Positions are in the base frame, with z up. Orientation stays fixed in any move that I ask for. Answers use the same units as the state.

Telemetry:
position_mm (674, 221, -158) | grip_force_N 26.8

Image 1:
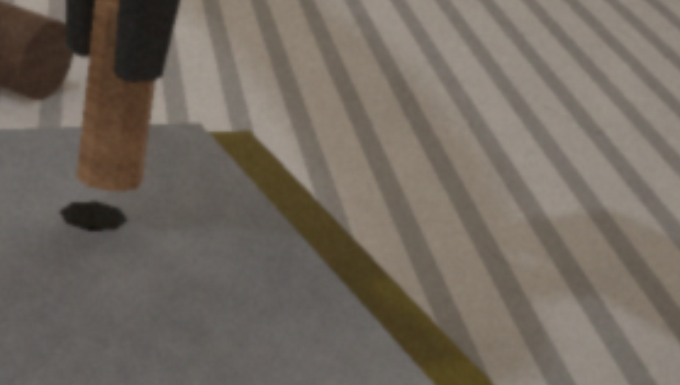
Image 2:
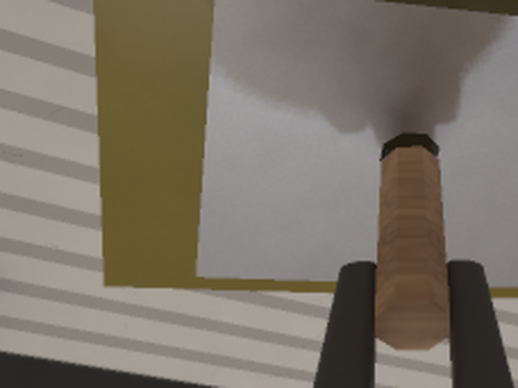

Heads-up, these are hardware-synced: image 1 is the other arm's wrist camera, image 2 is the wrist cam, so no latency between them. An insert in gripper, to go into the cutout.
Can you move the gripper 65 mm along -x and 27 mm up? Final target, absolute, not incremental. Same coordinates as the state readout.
(609, 221, -131)
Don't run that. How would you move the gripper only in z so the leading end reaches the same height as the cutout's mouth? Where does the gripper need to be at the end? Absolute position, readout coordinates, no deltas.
(674, 221, -165)
